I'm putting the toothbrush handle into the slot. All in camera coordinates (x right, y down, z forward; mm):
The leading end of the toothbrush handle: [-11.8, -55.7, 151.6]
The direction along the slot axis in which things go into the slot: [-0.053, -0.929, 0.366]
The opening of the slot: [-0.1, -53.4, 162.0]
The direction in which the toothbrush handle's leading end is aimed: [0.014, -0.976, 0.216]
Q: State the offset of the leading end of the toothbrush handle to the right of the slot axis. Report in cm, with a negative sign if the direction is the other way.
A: -1.2

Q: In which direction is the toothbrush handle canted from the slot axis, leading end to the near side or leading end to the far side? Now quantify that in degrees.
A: near side, 9°

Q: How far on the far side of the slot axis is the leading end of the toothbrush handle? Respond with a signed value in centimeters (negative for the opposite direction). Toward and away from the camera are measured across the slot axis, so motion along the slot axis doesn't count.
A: -1.0

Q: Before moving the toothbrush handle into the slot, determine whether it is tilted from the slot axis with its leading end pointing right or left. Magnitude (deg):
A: right, 4°
